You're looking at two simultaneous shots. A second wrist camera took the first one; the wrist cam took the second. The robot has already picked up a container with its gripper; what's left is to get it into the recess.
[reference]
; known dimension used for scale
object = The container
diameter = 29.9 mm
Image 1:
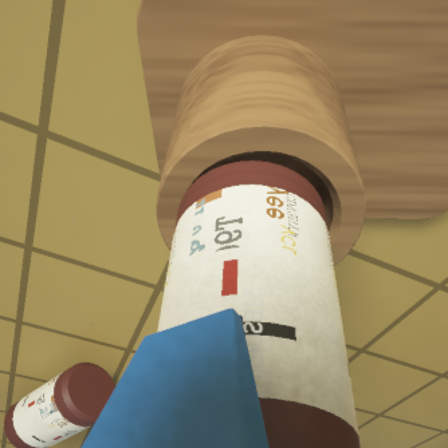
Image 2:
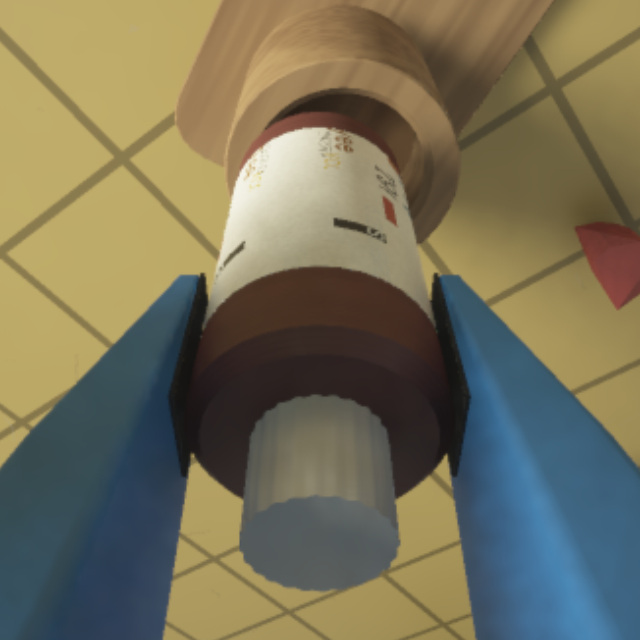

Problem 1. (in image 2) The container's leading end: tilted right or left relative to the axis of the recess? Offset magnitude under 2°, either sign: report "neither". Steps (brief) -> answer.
Leading end at [319, 184]
50 mm back along its center line: [319, 372]
If it were straight, that would be at [319, 372]
The difference has a component of 0.0 px right
At about 8.2 px/mm, that's 0.0 / 8.2 = 0.0 mm
Its rear end leans asin(0.0 / 50) = 0° that way
Answer: neither
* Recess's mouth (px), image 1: [260, 223]
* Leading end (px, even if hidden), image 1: [251, 220]
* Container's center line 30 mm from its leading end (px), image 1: [250, 338]
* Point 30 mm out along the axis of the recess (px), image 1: [261, 335]
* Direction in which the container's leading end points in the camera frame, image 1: [0.02, -0.79, 0.62]
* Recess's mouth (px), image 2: [342, 176]
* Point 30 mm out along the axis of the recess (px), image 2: [348, 264]
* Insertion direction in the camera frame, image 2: [0.00, -0.54, 0.84]
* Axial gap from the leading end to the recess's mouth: 3.6 mm
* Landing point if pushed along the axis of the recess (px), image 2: [319, 175]
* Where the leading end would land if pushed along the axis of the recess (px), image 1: [251, 209]
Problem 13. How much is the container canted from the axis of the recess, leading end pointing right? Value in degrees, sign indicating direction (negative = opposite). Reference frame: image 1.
0
